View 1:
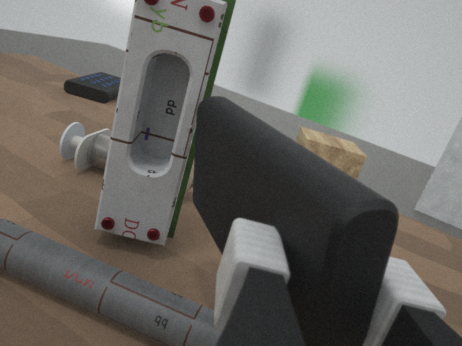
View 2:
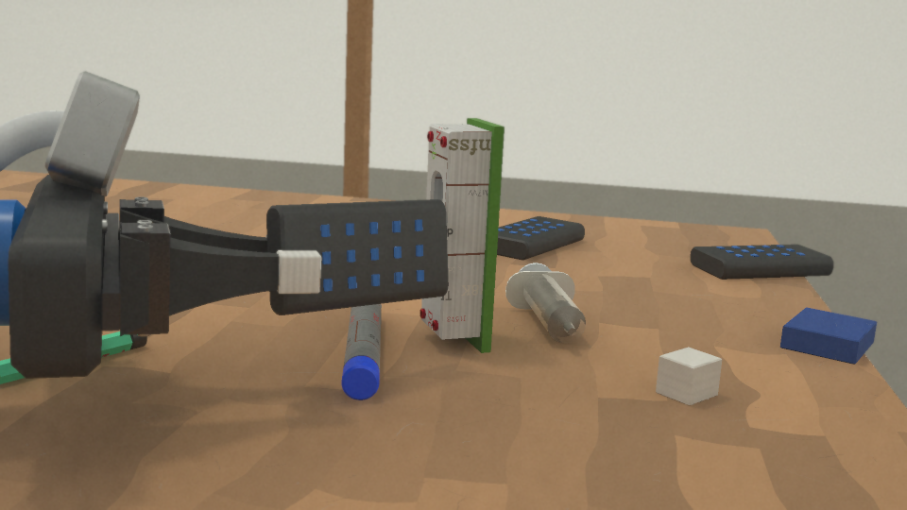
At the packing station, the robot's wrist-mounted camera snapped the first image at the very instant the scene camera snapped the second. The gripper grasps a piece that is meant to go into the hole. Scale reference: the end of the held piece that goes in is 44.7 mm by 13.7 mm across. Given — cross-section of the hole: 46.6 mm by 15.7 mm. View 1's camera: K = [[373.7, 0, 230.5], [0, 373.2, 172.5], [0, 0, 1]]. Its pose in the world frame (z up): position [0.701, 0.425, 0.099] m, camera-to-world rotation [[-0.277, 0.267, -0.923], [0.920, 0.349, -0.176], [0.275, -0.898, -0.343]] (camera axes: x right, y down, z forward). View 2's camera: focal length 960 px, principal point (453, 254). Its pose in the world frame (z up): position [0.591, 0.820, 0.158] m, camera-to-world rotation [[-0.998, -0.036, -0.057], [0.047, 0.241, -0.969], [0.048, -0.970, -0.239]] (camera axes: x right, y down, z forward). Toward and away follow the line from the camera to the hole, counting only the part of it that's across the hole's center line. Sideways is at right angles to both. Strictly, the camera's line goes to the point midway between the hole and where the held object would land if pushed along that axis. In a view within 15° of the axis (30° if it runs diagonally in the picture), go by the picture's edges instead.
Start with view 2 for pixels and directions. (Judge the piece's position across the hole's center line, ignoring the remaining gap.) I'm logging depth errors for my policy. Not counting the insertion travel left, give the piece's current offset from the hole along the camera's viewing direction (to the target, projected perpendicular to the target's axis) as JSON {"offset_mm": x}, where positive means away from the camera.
{"offset_mm": -20.6}

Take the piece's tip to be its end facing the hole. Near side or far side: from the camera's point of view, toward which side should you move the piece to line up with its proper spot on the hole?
Far side

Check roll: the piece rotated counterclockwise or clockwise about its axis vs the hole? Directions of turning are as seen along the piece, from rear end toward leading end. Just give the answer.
Counterclockwise

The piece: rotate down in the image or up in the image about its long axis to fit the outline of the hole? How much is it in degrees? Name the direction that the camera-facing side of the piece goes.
11 deg down

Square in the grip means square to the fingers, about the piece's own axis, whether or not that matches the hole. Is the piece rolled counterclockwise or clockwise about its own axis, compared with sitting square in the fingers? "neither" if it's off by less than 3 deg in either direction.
Counterclockwise

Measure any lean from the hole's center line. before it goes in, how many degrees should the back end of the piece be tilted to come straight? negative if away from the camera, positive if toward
-19°

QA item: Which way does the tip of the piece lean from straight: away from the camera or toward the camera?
The tip leans 19° away from the camera.

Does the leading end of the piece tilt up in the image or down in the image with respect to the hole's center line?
Up

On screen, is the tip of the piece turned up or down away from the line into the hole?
up
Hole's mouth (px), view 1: (158, 117)
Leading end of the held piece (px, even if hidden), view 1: (211, 155)
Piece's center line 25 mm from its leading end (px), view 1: (234, 181)
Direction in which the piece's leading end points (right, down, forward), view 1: [-0.33, -0.38, 0.86]
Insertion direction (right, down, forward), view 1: [-0.01, -0.36, 0.93]
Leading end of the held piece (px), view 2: (439, 247)
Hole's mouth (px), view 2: (435, 221)
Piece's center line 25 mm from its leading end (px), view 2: (395, 251)
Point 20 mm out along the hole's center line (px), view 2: (395, 222)
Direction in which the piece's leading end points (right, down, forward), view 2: [0.77, -0.07, 0.63]
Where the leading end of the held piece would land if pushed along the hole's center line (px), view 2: (450, 247)
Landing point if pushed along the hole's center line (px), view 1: (212, 150)
